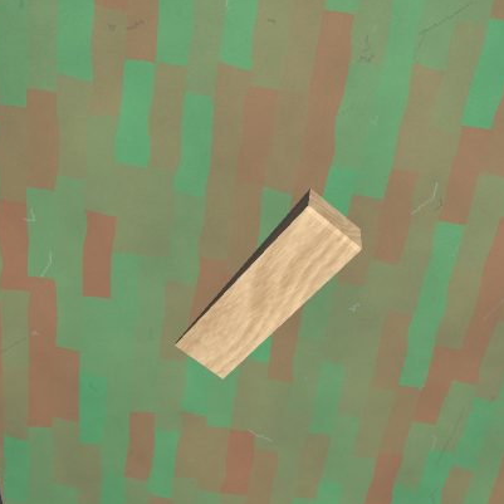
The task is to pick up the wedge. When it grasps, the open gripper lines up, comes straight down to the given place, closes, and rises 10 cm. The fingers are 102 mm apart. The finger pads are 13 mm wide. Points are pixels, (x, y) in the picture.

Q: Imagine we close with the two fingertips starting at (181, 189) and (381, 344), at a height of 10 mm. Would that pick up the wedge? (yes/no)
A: yes
